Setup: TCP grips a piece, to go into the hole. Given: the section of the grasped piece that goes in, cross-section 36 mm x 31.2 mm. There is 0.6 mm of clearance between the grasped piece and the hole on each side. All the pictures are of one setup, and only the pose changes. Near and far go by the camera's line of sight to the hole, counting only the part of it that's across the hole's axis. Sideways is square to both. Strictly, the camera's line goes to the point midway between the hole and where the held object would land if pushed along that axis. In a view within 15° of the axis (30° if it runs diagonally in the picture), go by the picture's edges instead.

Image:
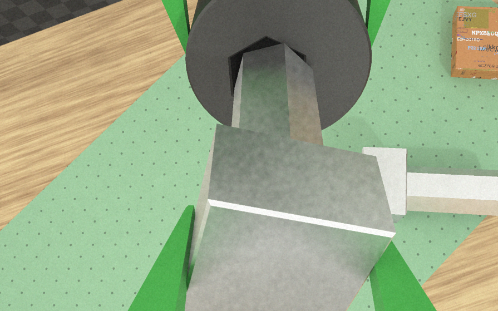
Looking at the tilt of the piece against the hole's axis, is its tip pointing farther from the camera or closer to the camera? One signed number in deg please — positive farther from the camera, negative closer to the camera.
0
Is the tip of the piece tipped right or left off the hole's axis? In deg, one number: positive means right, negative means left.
0
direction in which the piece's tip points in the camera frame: [-0.01, -0.65, 0.76]

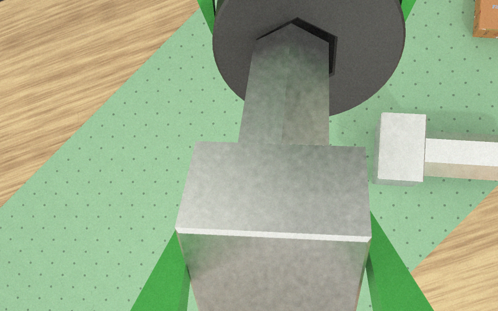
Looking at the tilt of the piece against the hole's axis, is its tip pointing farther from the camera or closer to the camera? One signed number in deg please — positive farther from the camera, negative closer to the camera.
0
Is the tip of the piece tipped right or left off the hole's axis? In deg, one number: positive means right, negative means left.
4
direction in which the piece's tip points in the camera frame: [0.08, -0.74, 0.67]

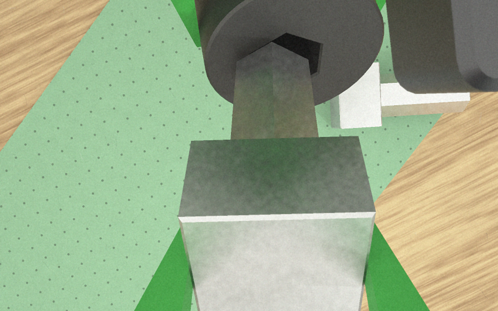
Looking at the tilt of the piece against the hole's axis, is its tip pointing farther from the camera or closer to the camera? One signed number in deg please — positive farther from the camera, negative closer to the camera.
19
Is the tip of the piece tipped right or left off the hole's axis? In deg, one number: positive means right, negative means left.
6
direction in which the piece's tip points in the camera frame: [-0.01, -0.65, 0.76]

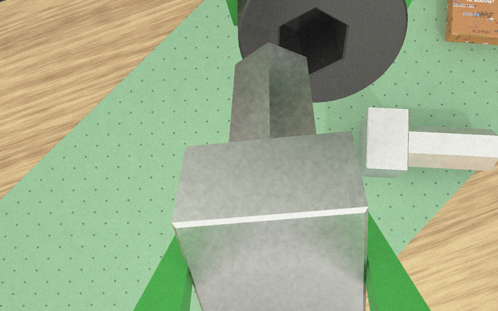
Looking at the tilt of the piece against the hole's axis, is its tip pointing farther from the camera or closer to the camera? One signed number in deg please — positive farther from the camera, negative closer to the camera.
5
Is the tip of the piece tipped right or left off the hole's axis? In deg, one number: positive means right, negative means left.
2
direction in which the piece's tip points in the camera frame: [-0.01, -0.65, 0.76]

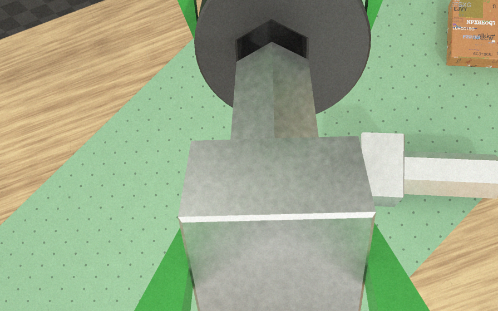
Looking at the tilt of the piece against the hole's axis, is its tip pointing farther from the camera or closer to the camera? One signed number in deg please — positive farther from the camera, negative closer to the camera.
0
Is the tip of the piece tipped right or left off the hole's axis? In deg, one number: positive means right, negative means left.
0
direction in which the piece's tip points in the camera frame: [-0.01, -0.65, 0.76]

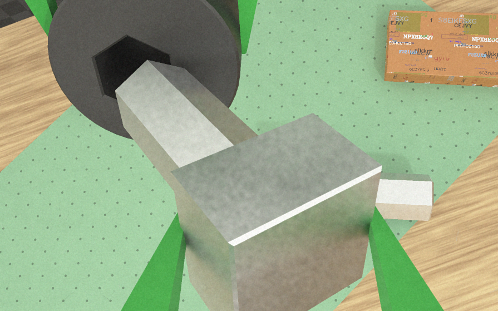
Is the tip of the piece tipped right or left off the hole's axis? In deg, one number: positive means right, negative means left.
-31
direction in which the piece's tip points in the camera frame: [-0.56, -0.54, 0.63]

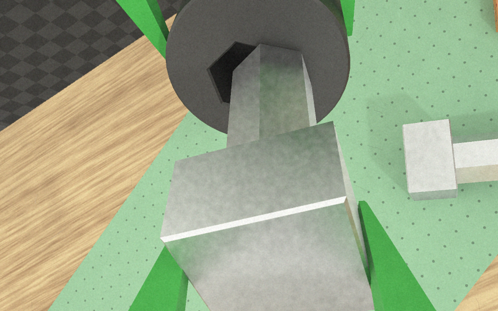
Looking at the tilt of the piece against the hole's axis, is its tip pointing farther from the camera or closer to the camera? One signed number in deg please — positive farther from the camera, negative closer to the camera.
1
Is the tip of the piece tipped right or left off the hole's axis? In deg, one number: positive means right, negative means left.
-3
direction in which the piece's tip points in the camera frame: [-0.01, -0.65, 0.76]

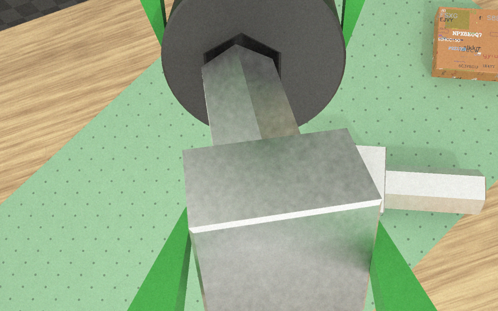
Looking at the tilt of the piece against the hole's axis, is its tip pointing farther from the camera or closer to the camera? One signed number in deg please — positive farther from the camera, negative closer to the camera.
1
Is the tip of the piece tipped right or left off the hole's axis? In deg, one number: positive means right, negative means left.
-10
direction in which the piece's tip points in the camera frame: [-0.17, -0.64, 0.75]
